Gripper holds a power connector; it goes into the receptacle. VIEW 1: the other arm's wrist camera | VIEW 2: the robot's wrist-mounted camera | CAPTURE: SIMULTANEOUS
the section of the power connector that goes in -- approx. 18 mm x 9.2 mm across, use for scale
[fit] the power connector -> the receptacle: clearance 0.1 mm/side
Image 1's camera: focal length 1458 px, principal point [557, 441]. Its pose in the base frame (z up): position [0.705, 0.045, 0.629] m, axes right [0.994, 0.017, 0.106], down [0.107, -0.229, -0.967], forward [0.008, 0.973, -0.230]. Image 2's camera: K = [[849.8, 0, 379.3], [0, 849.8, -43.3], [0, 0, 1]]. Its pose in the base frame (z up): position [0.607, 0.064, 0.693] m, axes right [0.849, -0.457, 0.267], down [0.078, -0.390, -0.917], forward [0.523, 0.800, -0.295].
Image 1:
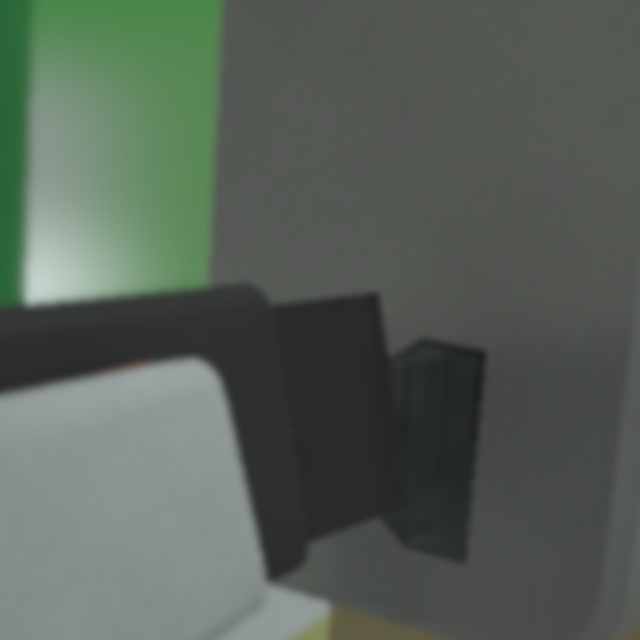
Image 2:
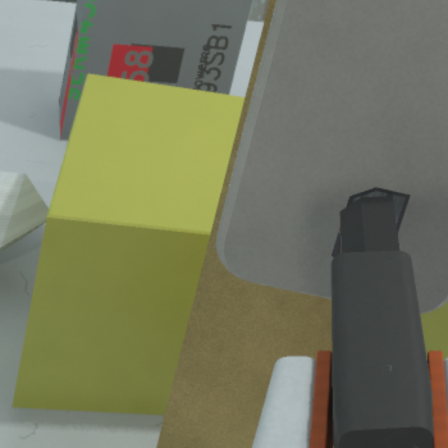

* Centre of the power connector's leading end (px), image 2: [366, 239]
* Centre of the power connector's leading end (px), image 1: [350, 403]
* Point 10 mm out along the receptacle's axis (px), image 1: [360, 466]
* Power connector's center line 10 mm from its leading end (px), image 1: [280, 420]
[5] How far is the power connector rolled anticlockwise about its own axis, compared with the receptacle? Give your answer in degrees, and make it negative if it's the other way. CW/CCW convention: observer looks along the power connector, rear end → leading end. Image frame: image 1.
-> 16
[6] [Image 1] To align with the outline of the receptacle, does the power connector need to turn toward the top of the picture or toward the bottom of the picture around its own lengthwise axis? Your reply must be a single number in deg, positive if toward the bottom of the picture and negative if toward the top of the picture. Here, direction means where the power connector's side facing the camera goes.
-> 16
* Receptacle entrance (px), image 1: [424, 447]
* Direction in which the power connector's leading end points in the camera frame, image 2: [-0.06, -0.31, 0.95]
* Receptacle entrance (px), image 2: [368, 232]
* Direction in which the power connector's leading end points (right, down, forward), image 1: [0.43, -0.15, 0.89]
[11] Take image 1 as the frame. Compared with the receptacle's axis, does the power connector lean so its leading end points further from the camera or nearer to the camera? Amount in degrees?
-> Further, 2°
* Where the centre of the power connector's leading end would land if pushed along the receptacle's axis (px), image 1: [412, 389]
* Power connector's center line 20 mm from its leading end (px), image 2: [372, 320]
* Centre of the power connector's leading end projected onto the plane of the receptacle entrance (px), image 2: [365, 208]
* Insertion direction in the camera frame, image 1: [0.46, -0.16, 0.87]
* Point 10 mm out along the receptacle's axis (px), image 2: [369, 266]
